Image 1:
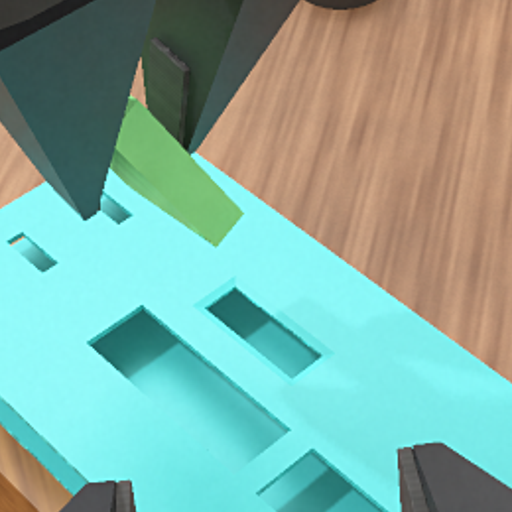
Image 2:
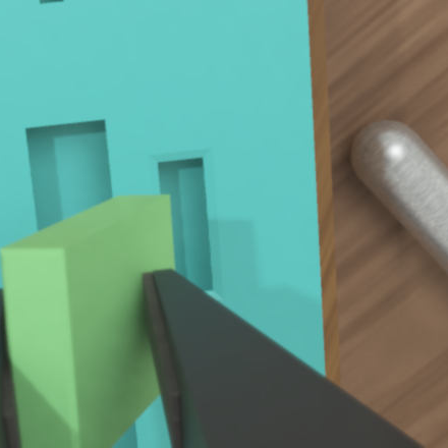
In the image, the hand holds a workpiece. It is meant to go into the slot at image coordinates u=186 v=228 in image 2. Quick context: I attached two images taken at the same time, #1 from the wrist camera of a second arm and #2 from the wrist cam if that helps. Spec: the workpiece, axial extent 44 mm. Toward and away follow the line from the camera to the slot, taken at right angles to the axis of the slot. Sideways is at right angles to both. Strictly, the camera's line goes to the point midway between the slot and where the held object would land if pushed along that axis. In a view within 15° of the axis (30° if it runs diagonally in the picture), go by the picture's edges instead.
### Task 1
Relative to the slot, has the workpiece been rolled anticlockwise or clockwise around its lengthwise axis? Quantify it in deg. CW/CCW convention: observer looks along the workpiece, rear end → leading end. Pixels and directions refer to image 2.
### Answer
0°
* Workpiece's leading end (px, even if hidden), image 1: (187, 202)
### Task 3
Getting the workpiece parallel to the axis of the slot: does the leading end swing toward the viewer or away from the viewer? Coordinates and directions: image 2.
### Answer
Toward
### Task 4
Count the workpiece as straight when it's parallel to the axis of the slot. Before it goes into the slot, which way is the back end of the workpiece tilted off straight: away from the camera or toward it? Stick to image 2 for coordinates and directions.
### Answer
The back end is tilted 15° toward the camera.
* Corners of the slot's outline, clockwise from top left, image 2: (157, 163), (203, 158), (214, 292), (169, 297)
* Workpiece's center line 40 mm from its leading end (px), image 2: (50, 356)
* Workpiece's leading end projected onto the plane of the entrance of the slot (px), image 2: (127, 206)
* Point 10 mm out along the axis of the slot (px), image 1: (260, 300)
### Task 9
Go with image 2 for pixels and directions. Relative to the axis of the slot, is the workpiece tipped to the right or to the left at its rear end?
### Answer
Left
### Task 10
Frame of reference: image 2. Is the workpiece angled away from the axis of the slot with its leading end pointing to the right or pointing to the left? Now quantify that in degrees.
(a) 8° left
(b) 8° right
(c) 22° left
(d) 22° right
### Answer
d
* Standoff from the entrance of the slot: 45.9 mm
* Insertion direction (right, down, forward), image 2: [-0.07, -0.23, 0.97]
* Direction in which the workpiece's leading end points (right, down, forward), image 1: [0.42, 0.45, 0.79]
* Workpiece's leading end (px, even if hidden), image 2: (151, 281)
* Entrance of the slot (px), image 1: (262, 329)
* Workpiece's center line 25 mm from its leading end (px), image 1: (125, 139)
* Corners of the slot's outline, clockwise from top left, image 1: (203, 305), (234, 283), (323, 353), (291, 377)
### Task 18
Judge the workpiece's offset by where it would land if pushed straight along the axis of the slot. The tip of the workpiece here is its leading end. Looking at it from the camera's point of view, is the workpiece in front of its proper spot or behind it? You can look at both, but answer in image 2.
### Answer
front
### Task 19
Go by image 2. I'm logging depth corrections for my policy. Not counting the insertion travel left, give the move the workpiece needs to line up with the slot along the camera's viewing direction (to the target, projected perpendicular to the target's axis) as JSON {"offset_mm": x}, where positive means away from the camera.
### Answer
{"offset_mm": 9.9}
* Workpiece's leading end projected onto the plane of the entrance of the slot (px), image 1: (204, 342)
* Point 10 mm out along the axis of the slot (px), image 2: (193, 243)
